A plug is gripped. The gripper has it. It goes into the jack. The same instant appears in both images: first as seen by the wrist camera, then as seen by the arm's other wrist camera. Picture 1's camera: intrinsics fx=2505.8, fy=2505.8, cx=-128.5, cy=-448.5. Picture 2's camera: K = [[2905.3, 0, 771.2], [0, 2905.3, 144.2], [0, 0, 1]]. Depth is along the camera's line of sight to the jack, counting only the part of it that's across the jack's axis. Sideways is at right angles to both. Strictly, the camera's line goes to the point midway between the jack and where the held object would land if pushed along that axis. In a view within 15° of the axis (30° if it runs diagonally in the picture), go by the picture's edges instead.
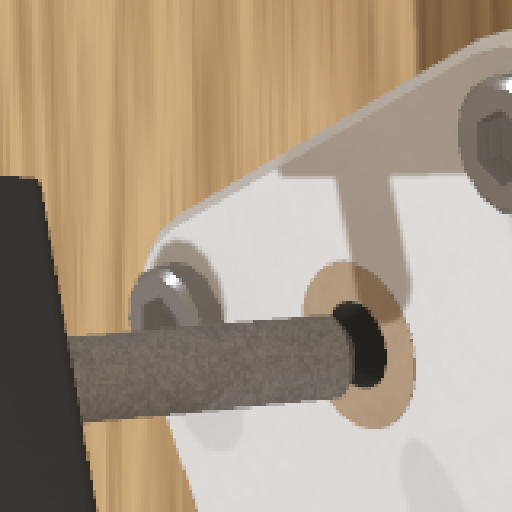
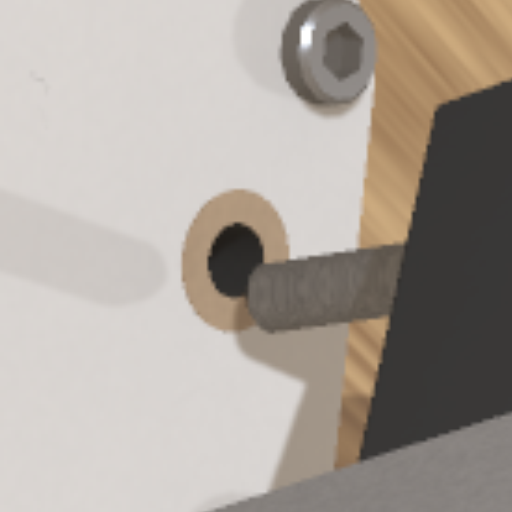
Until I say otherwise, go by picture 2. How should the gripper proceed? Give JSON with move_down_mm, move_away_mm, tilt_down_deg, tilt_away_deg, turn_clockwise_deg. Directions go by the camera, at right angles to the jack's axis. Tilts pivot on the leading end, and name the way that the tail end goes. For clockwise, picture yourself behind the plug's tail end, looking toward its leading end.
{"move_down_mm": -2.1, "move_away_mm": 0.5, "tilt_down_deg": 12, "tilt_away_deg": -10, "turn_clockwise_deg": 0}
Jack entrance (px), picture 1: (357, 344)
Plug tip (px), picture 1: (342, 355)
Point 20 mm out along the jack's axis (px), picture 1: (40, 428)
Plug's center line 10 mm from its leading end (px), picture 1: (156, 372)
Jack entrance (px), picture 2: (236, 260)
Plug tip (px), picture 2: (260, 299)
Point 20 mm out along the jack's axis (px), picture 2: (490, 284)
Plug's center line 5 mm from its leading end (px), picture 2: (332, 289)
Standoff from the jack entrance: 3.0 mm
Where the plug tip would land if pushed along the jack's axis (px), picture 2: (225, 295)
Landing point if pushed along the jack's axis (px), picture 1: (385, 343)
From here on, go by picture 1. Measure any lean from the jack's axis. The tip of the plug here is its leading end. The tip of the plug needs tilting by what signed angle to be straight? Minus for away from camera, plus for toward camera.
-13°
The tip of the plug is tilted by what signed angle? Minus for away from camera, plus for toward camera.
+13°
